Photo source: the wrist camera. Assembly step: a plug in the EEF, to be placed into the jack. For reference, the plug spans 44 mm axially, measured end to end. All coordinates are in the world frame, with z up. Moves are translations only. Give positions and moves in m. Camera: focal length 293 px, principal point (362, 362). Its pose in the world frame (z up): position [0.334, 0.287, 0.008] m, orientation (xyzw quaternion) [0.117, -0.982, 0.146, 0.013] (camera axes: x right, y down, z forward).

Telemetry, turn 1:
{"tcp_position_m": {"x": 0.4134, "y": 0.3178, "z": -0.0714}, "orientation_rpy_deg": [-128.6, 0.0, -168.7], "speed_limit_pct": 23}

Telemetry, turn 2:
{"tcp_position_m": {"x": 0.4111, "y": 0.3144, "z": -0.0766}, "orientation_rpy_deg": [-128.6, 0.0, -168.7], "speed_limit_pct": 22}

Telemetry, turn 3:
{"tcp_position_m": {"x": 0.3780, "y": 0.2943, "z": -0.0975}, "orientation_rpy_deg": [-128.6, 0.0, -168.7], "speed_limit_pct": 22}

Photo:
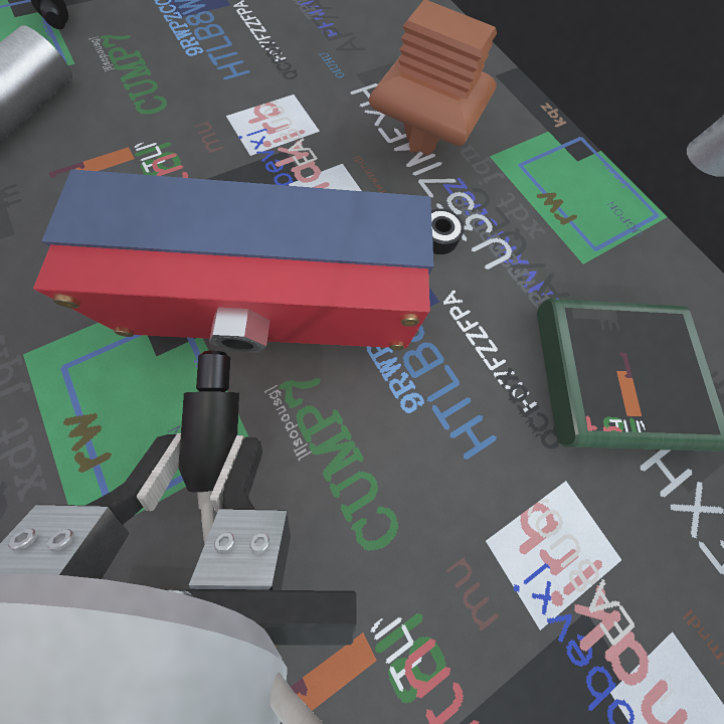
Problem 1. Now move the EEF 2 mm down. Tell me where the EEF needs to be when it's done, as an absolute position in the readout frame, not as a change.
{"x": 0.3780, "y": 0.2943, "z": -0.0995}

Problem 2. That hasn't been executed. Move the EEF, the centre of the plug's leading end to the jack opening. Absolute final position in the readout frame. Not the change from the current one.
{"x": 0.3716, "y": 0.2896, "z": -0.0977}

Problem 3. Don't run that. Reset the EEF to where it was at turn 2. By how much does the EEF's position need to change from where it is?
{"x": 0.0331, "y": 0.0201, "z": 0.0209}
